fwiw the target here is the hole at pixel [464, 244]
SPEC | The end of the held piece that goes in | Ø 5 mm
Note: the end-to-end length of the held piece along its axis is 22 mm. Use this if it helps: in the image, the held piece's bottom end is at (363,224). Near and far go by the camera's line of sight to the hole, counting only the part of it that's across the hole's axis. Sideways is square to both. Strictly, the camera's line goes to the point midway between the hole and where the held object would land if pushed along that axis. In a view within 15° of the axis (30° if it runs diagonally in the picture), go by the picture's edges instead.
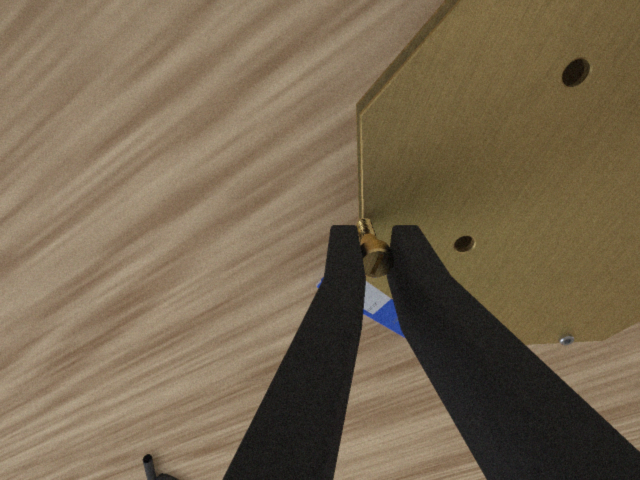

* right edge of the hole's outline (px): (474,240)
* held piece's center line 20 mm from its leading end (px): (375,260)
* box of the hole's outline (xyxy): [454, 236, 474, 252]
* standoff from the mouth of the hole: 2 mm
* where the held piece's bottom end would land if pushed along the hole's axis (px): (363,222)
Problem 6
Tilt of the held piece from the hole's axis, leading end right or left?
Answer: left
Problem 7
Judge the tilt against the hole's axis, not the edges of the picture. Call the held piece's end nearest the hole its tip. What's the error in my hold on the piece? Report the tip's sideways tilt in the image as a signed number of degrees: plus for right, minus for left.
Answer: -3°
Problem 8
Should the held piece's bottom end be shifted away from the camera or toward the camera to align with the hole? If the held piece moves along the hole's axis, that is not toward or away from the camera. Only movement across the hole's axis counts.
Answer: away
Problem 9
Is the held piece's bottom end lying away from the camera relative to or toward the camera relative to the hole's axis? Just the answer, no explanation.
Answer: toward
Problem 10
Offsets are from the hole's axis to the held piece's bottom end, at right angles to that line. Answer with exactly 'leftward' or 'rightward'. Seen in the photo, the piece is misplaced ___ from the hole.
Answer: leftward
